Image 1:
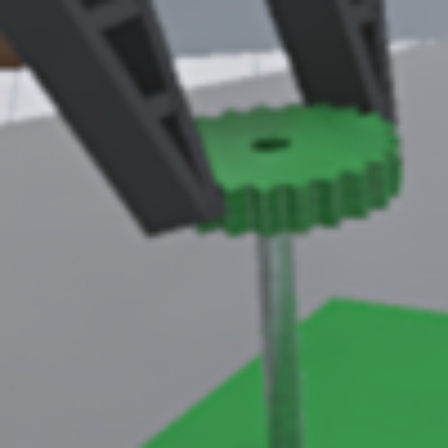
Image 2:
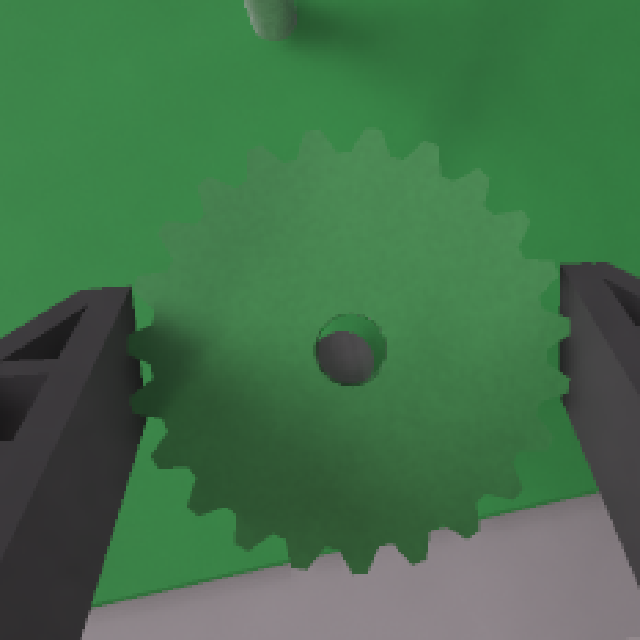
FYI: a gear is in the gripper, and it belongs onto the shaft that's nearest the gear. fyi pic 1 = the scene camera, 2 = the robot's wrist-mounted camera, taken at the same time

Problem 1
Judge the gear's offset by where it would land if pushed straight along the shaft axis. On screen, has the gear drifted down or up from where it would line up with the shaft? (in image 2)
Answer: Up
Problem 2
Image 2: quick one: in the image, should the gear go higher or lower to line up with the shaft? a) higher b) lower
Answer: b
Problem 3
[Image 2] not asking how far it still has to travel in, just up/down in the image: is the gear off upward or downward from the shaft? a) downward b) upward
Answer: b
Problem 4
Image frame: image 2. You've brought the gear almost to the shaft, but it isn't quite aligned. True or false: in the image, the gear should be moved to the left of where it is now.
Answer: True
